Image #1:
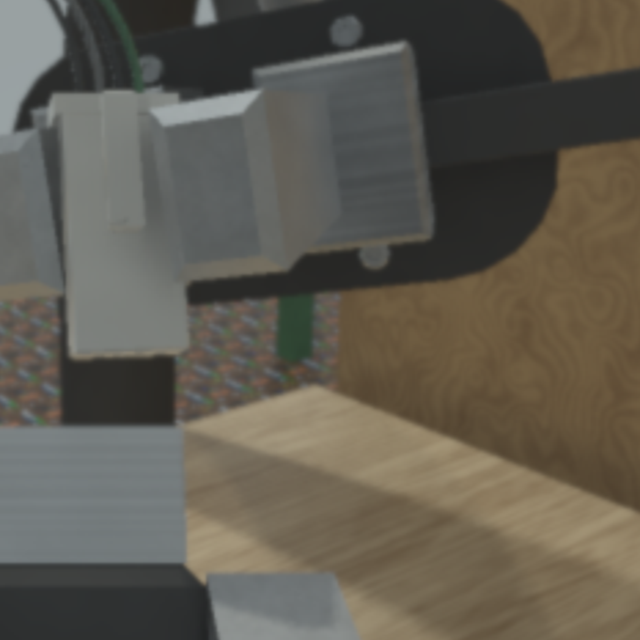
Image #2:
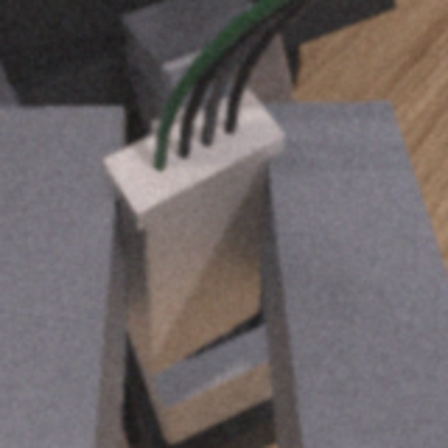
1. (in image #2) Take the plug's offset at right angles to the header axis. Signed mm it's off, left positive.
3 mm

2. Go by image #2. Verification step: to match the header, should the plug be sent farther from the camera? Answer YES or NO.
YES

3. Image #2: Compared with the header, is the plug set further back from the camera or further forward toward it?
Further forward

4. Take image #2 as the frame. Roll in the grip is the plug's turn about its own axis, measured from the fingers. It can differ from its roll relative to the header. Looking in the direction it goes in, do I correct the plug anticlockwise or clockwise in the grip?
clockwise

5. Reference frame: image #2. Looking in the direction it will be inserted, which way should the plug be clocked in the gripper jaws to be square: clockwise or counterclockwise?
Clockwise

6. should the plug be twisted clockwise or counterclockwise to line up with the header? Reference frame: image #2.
clockwise

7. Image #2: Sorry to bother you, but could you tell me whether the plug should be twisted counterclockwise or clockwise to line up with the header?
Clockwise

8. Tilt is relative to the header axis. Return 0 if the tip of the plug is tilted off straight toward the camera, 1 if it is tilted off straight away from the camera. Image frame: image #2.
0

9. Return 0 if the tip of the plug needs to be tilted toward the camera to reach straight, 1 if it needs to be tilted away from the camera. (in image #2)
1

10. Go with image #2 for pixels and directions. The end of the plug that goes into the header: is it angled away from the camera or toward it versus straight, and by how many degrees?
Toward the camera, 7°
